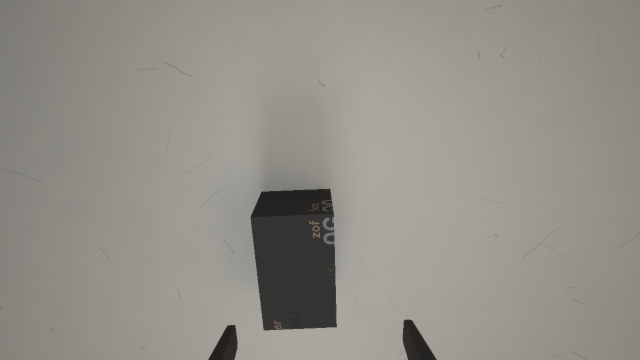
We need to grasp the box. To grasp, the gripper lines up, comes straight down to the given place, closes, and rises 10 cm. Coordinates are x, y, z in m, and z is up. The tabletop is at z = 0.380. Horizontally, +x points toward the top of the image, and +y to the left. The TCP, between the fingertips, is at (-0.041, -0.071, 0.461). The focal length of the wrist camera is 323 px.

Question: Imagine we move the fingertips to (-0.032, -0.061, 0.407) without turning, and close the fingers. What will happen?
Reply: It's held firmly, and lifts cleanly.

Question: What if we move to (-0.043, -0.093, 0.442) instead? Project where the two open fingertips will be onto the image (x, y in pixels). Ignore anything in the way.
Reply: (295, 304) and (439, 300)

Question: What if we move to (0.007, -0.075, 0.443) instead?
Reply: (246, 205) and (411, 201)
